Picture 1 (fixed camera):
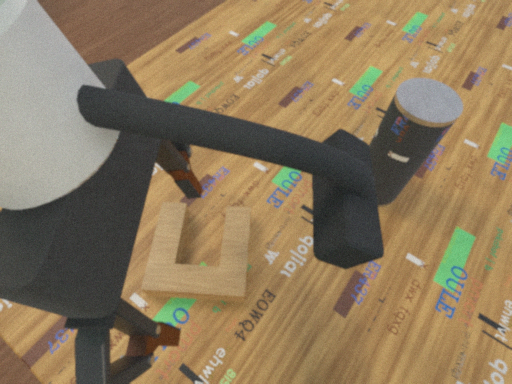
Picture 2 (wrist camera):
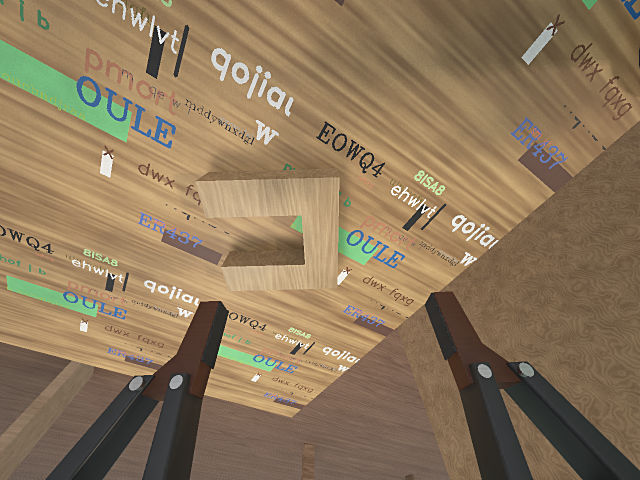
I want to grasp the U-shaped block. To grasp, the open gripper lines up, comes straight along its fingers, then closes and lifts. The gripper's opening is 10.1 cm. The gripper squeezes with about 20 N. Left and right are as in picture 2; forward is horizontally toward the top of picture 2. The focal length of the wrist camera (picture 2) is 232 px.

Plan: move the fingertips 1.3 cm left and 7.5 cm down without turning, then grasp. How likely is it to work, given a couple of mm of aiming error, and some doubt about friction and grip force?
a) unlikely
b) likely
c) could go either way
b
